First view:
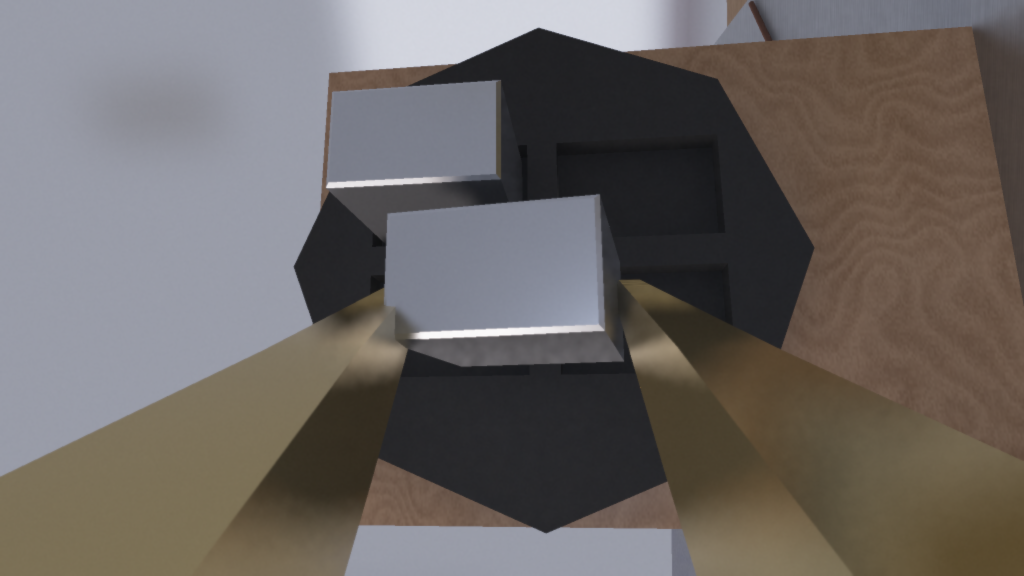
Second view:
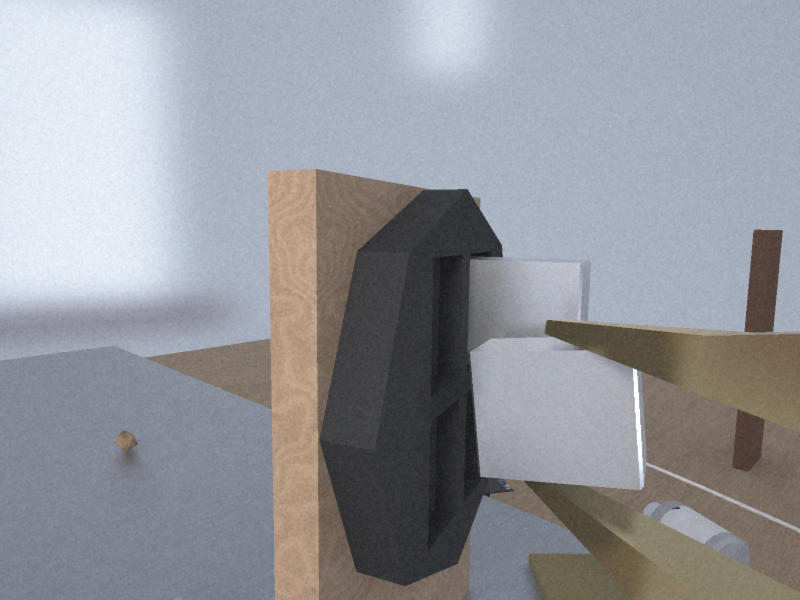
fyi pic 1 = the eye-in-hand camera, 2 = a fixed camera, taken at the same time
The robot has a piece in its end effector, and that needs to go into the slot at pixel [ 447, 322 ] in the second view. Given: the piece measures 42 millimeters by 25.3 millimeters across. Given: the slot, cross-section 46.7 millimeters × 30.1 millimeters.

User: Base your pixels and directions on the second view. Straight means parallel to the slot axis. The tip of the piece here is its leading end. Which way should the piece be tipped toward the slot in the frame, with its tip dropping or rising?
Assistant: rising

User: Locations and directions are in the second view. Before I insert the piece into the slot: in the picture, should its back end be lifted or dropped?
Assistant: Dropped

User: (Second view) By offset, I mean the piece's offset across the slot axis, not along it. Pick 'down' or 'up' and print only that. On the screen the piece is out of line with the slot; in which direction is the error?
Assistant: down

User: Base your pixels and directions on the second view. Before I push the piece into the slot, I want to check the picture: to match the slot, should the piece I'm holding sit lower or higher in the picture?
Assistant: higher

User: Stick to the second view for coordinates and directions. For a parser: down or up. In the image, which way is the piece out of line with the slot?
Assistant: down

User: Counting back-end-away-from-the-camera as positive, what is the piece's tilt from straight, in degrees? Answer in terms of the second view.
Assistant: -2 degrees

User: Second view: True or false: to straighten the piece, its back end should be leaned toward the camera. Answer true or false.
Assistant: false

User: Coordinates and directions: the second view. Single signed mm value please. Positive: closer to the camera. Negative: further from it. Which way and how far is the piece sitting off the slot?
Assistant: -5.6

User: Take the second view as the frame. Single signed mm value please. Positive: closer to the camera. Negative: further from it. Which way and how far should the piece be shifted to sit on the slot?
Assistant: 5.6

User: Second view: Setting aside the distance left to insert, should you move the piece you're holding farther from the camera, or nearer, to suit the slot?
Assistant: Nearer
